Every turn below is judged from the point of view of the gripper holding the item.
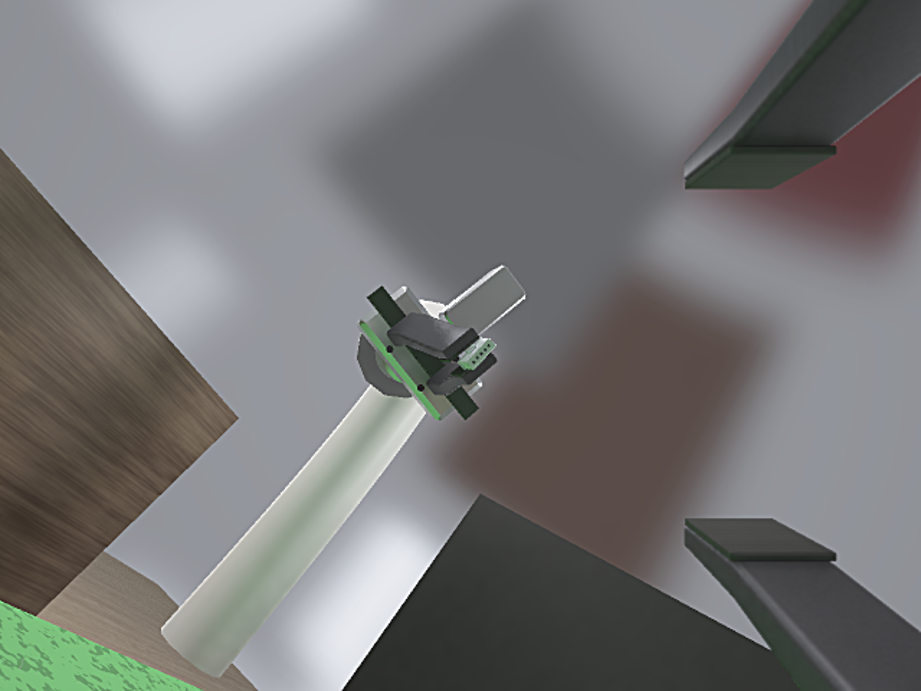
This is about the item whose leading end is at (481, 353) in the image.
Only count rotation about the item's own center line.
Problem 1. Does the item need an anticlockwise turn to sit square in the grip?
yes
